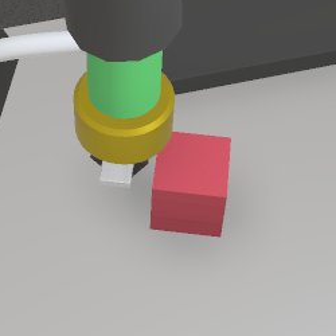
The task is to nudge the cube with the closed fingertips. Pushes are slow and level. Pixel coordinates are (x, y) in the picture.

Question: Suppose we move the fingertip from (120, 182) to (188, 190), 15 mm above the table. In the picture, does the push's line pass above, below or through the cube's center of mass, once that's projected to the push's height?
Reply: Through it

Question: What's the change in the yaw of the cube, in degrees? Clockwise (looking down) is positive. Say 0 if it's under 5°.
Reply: 0
